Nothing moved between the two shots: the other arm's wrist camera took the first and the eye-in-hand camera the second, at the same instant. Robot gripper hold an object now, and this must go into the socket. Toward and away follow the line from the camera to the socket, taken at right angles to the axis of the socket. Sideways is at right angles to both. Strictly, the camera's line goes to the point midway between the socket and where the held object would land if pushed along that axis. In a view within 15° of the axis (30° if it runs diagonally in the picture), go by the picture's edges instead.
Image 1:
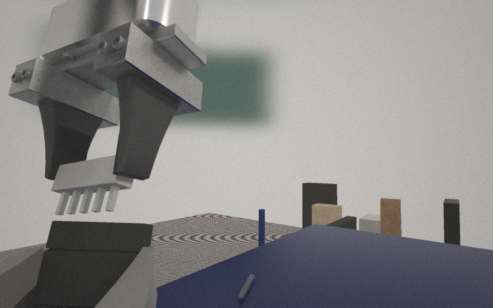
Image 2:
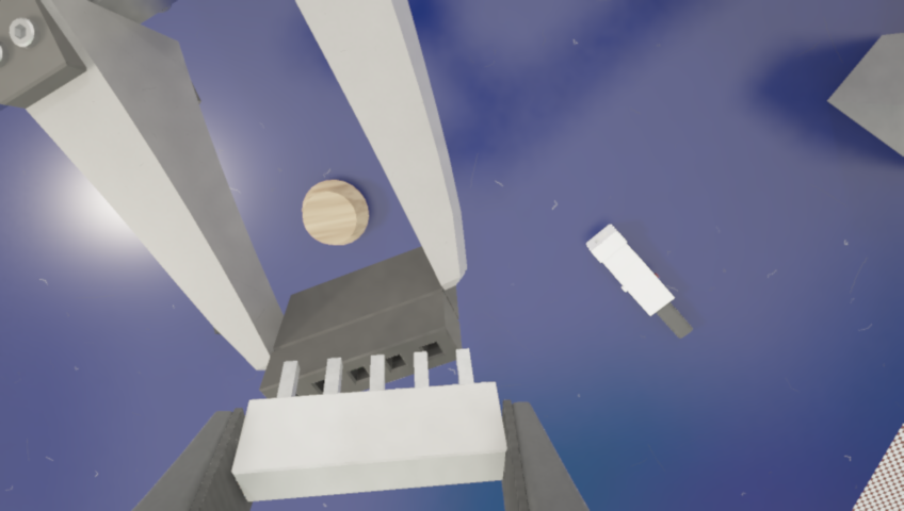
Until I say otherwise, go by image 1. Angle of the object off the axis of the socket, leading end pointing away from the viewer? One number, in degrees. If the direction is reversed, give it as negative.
-5
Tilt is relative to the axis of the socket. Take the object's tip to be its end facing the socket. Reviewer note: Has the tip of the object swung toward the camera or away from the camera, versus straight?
The tip has swung 5° toward the camera.
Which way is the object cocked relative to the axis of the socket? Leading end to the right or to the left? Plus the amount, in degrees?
3 deg left
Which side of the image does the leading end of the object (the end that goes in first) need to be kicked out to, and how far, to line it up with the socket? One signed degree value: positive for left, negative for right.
-3°
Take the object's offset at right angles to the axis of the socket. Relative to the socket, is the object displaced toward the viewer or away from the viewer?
Toward the viewer
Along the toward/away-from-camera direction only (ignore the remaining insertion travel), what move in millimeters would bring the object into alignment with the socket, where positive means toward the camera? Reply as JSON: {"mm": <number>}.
{"mm": -0.9}
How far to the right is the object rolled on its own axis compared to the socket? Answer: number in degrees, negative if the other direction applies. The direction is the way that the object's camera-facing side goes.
-21
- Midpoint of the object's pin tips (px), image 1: (82, 212)
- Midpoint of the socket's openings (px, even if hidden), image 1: (104, 222)
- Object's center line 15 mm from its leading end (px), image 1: (92, 179)
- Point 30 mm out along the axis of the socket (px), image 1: (116, 158)
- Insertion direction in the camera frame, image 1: [-0.03, 0.95, -0.32]
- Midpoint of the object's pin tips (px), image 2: (378, 359)
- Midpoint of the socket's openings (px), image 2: (359, 375)
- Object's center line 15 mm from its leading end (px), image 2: (376, 429)
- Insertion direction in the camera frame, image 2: [-0.05, -0.55, 0.83]
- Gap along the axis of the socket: 0.0035 m
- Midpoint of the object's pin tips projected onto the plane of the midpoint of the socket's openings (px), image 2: (379, 346)
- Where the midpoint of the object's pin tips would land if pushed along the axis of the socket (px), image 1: (81, 221)
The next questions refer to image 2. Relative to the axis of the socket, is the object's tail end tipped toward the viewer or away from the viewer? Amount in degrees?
5 deg away
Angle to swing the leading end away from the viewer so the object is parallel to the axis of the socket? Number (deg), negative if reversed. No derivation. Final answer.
5
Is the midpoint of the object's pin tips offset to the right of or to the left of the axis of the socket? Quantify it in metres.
0.0032 m right
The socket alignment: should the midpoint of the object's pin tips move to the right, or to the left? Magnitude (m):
0.0032 m left
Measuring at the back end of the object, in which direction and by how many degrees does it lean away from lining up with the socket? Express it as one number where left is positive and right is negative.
-3°
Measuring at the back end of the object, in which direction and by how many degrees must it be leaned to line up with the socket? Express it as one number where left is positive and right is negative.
+3°
